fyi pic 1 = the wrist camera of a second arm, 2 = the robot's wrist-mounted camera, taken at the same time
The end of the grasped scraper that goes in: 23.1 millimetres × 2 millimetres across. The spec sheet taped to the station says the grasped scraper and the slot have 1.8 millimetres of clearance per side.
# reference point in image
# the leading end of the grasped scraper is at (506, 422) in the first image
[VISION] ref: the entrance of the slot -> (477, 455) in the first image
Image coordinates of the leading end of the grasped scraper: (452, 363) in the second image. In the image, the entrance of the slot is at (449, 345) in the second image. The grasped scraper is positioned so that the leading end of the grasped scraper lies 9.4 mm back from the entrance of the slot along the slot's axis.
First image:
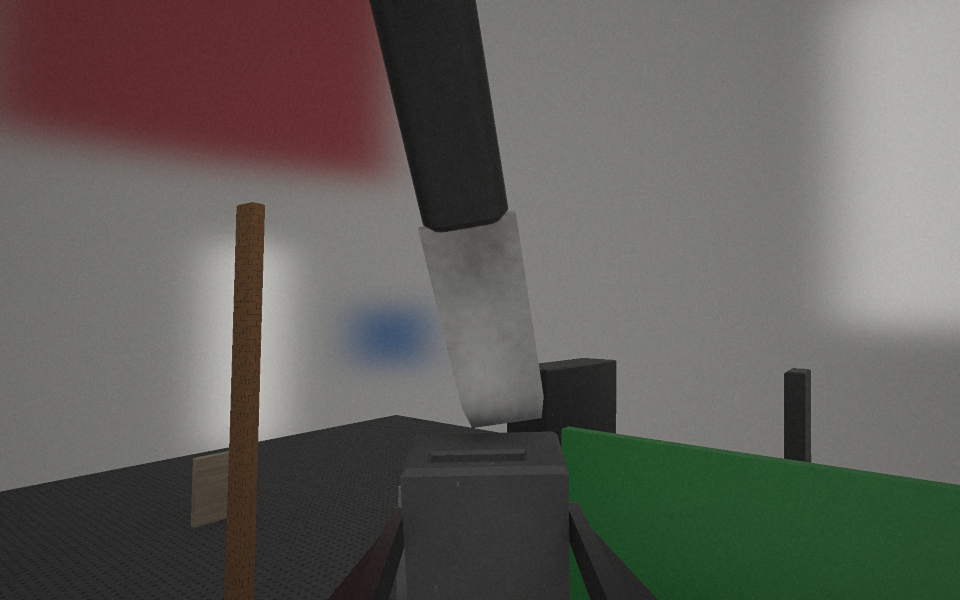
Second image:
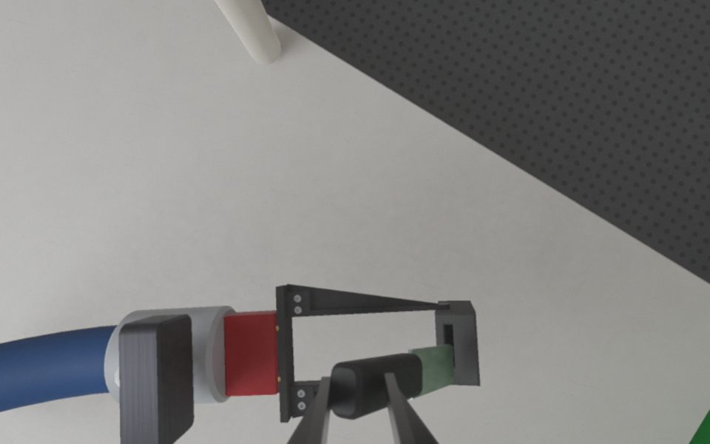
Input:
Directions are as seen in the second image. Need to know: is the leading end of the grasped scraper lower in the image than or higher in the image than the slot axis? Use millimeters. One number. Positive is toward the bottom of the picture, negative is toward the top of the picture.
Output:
8.7

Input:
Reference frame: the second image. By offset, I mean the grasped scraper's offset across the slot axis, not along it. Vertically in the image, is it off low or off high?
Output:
Low

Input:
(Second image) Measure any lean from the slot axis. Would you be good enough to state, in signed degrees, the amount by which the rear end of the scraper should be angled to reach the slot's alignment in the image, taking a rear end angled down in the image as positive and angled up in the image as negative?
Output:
+7°

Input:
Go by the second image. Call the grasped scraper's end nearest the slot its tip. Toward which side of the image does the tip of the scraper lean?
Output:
Right
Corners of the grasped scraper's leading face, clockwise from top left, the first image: (472, 425), (541, 415), (541, 418), (472, 428)
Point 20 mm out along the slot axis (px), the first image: (474, 389)
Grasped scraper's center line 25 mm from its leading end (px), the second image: (437, 367)
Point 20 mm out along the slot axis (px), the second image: (449, 352)
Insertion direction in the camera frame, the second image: [0.23, 0.09, 0.97]
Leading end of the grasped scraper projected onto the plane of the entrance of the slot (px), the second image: (452, 359)
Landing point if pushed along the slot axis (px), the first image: (507, 452)
